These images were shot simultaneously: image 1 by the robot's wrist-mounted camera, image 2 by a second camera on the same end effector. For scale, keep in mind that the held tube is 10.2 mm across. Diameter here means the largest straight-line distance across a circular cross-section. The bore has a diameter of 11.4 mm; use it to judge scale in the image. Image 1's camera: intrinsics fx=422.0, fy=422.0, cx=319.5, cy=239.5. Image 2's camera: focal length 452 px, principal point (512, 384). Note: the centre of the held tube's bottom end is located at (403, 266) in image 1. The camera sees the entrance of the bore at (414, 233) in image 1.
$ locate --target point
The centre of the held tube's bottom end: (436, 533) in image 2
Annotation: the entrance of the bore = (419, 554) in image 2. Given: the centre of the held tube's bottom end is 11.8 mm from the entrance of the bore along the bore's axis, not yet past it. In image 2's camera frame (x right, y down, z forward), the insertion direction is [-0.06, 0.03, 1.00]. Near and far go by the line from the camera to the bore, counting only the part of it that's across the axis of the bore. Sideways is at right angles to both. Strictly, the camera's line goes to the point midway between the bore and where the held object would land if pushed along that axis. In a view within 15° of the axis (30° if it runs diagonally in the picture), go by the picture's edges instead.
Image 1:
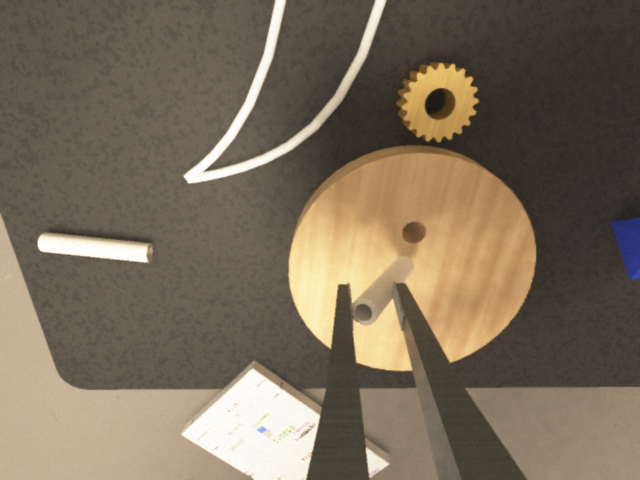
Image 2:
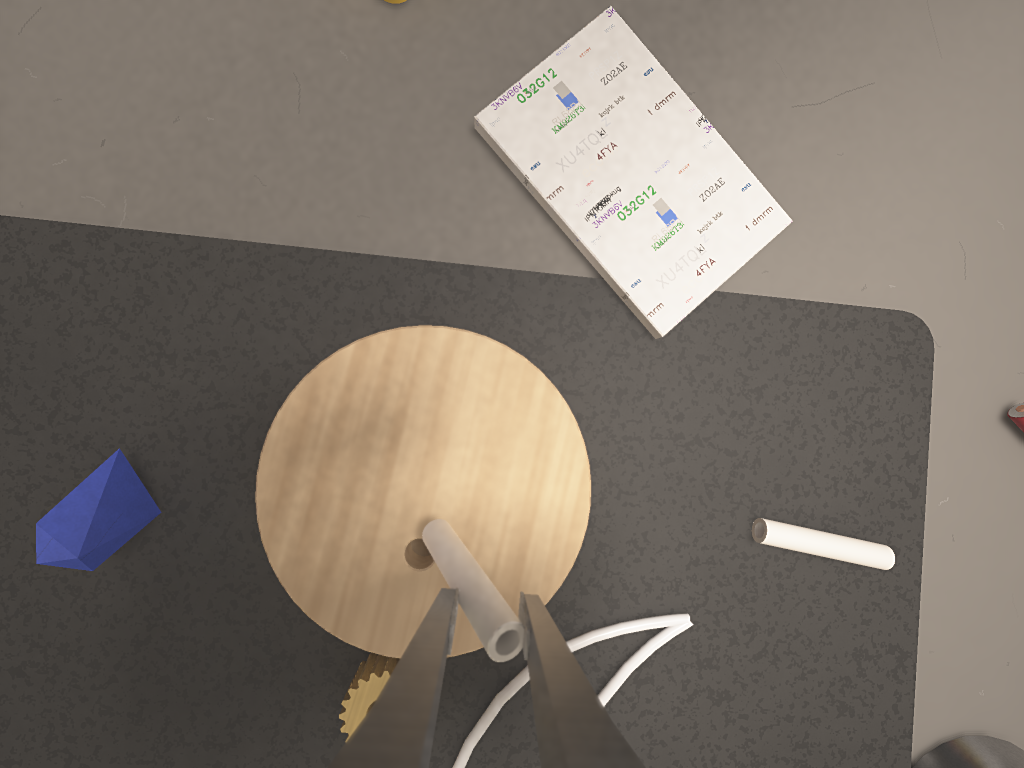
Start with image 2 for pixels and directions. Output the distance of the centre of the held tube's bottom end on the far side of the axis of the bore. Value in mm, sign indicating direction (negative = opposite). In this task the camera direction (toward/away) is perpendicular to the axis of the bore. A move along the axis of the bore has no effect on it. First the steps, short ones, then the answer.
Image 2: tip at (436, 533), bore at (419, 554)
Image 1: tip at (403, 266), bore at (414, 233)
Let g be the gap along the axis, d the offset away from image 2's camera, and s the offset to the right in image 2
s ≈ 2.9 mm
In image 2 it looks -8.2 mm out along the axis: 0.34 g + 0.94 d - 0.02 s = -8.2
In image 1 it looks 12.2 mm out along the axis: 0.43 g - 0.68 d - 0.59 s = 12.2
Solving: g = 11.9 mm, d = -13.0 mm
So: -13.0

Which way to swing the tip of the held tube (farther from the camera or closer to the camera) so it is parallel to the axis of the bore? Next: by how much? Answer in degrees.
3° farther

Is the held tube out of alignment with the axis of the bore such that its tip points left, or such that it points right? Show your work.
Tip at (436, 533)
50 mm back along its center line: (496, 625)
If it were straight, that would be at (414, 597)
The difference has a component of 88.4 px right
At about 4.15 px/mm, that's 88.4 / 4.15 = 21.3 mm
Its tail end leans asin(21.3 / 50) = 25° that way, so its tip points left
So: left
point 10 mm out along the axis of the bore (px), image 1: (418, 241)
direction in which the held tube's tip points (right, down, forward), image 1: [0.43, -0.23, 0.87]
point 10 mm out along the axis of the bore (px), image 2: (415, 564)
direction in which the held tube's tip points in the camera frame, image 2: [-0.44, -0.16, 0.88]
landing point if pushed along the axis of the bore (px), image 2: (439, 523)
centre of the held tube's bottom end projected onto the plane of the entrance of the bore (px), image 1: (400, 255)
